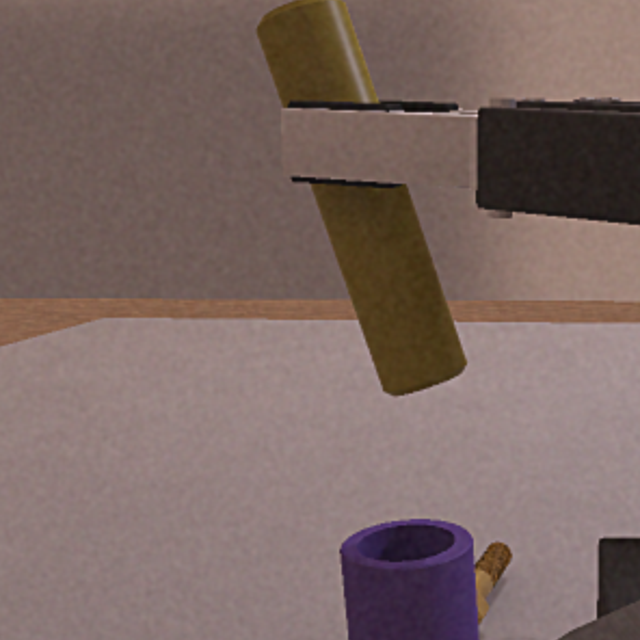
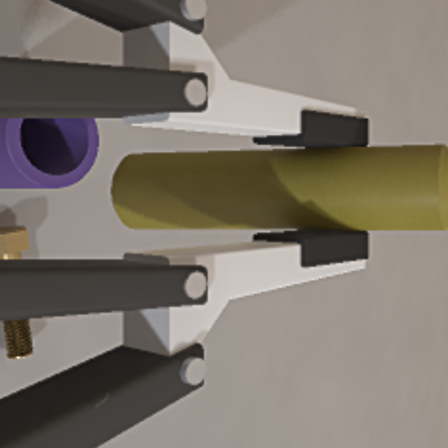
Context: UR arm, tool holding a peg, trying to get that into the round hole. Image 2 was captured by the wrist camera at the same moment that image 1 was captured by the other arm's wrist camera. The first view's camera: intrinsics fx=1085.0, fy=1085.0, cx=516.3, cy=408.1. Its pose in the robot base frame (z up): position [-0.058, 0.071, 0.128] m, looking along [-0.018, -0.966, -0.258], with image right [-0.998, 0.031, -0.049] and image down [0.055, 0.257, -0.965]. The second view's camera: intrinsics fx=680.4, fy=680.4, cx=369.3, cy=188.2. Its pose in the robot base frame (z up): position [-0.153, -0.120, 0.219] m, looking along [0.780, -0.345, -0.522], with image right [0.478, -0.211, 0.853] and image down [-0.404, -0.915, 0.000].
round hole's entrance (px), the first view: [406, 542]
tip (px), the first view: [427, 384]
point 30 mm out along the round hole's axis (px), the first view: [396, 412]
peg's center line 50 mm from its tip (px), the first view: [353, 170]
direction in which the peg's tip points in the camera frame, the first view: [0.31, 0.94, 0.15]
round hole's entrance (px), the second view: [56, 137]
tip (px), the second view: [130, 191]
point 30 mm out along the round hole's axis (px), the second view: [124, 133]
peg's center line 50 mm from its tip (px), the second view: [308, 189]
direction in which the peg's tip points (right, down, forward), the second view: [-0.97, 0.01, 0.26]
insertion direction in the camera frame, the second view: [-0.85, 0.00, 0.52]
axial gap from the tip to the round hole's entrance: 32.5 mm
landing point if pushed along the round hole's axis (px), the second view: [55, 191]
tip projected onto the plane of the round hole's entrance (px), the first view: [437, 518]
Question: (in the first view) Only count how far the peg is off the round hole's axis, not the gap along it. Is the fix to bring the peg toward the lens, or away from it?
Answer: Toward the lens, 13.6 mm.
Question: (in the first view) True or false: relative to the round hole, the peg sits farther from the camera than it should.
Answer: True
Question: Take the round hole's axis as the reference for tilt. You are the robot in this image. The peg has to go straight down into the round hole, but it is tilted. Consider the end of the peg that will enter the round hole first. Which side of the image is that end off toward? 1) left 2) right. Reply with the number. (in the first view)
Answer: 2
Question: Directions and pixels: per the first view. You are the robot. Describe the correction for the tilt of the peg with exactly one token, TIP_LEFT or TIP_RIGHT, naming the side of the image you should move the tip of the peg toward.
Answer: TIP_LEFT
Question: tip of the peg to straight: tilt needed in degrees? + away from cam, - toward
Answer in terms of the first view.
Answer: +7°
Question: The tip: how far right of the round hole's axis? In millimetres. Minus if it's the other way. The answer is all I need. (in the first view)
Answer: 7.5
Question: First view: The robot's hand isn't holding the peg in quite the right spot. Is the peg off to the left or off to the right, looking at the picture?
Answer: It's off to the right.
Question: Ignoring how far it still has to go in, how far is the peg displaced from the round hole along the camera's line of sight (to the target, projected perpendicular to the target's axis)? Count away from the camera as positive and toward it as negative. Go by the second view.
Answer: -1.0 mm
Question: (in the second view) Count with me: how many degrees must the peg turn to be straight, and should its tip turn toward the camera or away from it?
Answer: 16 degrees, away from the camera.
